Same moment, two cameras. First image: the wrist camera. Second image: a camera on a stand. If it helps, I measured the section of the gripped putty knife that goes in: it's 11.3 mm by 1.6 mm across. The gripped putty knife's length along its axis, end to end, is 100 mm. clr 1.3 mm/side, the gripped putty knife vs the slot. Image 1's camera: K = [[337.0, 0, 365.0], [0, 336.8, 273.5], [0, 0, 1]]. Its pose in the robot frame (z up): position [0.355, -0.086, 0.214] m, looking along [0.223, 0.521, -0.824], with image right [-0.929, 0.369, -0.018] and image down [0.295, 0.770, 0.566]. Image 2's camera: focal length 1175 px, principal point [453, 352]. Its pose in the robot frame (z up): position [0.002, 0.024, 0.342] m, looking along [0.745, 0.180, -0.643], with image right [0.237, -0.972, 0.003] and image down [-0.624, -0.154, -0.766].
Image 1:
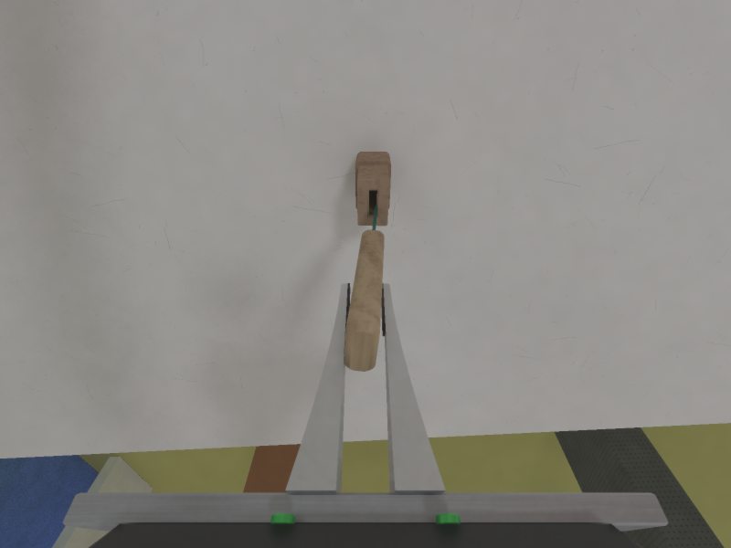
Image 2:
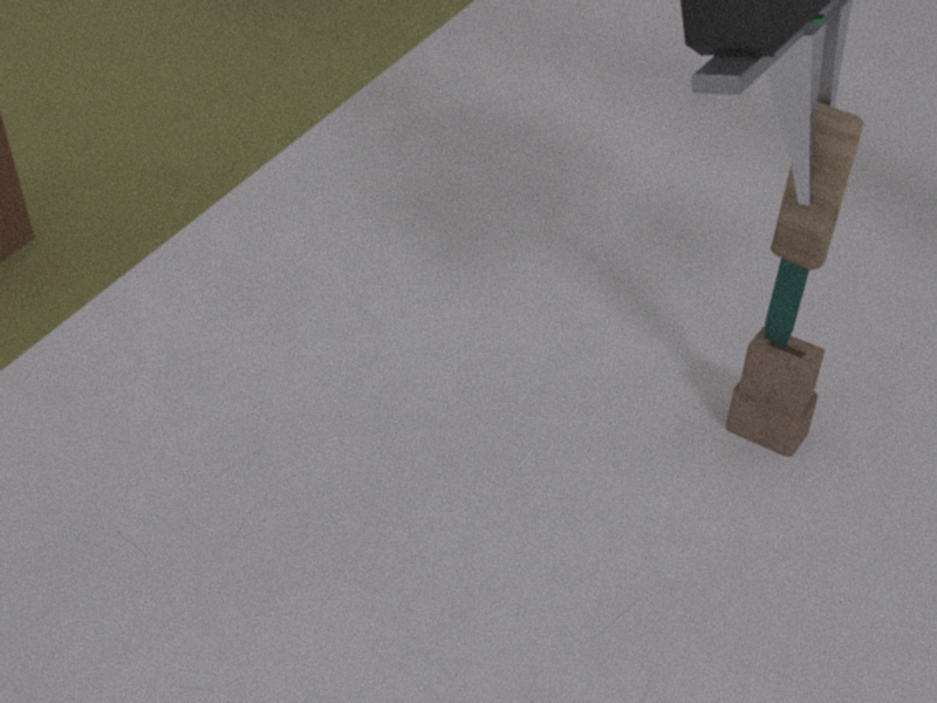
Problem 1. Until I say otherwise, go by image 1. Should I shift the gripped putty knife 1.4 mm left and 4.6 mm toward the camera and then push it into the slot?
No. Swing the gripped putty knife's tail end 3 degrees right, pivoting on its leading end. Roll it 4 degrees counterclockwise, as seen from its tail end. Then make that move, and push it straight in.
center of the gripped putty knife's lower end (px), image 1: [375, 212]
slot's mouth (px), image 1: [372, 203]
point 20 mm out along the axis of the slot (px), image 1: [372, 220]
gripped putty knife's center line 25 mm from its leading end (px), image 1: [373, 234]
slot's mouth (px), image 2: [786, 347]
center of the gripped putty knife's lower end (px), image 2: [774, 342]
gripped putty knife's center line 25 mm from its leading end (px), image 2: [788, 290]
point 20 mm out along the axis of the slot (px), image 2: [796, 307]
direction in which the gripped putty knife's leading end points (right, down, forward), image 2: [-0.04, 0.79, 0.61]
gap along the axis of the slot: 1.3 mm
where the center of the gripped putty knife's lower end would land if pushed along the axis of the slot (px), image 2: [774, 344]
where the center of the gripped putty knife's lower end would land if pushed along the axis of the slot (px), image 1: [375, 211]

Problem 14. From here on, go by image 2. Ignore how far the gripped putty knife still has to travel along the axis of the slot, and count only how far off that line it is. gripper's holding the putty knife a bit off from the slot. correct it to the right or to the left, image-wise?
to the right

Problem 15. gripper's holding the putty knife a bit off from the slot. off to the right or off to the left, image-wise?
to the left
